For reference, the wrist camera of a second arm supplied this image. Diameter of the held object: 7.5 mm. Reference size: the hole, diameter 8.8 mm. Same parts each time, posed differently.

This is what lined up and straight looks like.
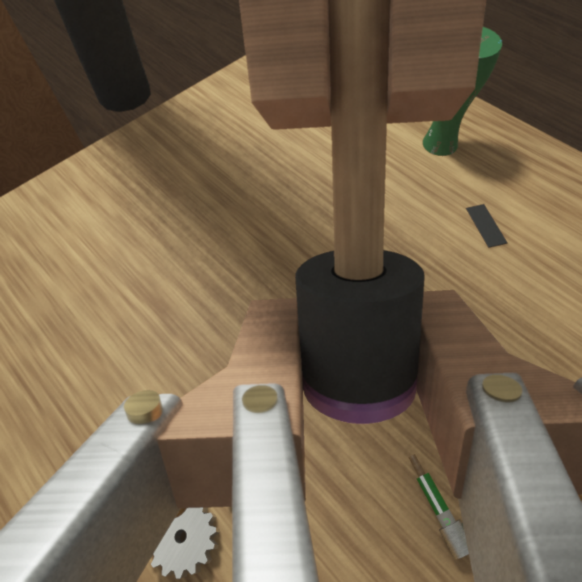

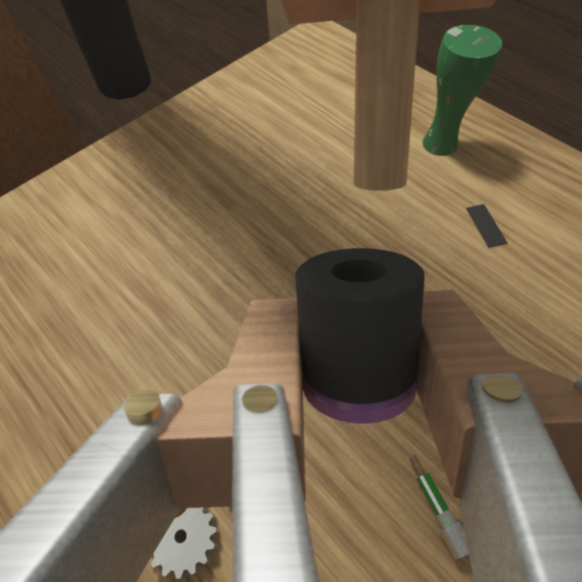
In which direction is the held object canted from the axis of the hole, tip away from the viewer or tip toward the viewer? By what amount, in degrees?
Away, 2°
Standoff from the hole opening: 13.6 mm

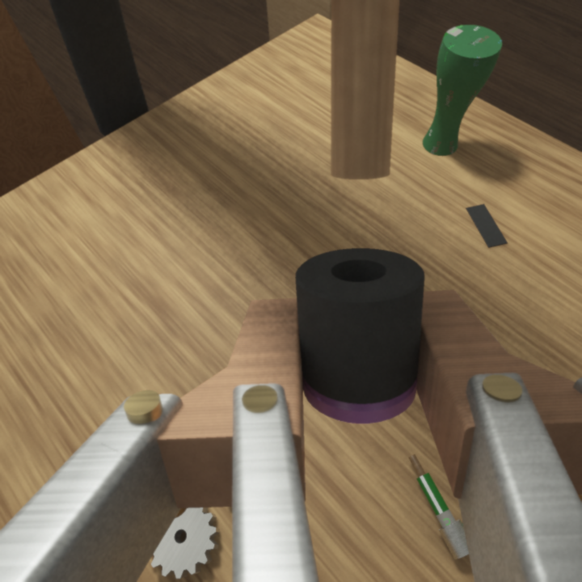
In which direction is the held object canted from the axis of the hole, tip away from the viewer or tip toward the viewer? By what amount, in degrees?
Toward, 2°
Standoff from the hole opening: 16.5 mm

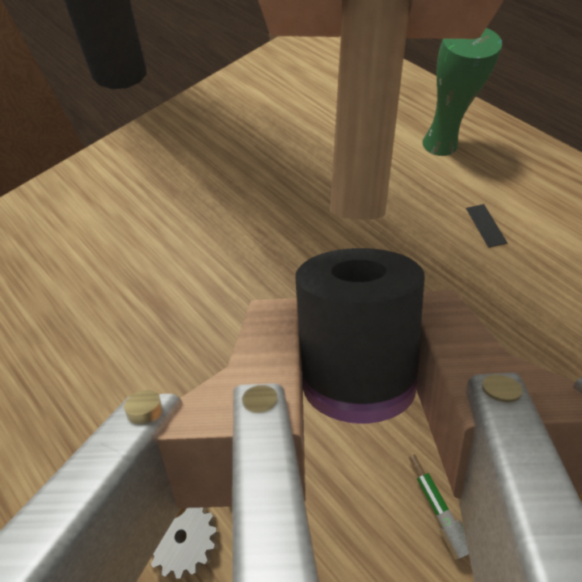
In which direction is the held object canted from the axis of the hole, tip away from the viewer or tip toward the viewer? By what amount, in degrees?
Toward, 1°
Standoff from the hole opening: 11.2 mm

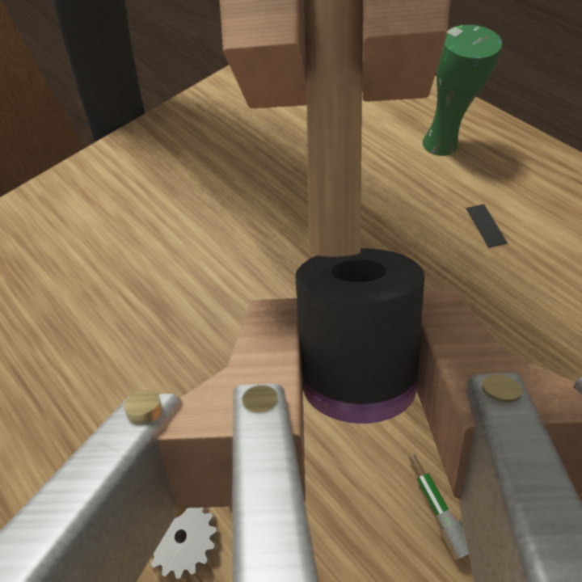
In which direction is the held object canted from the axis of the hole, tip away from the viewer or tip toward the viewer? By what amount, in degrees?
Toward, 11°
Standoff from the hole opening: 4.7 mm
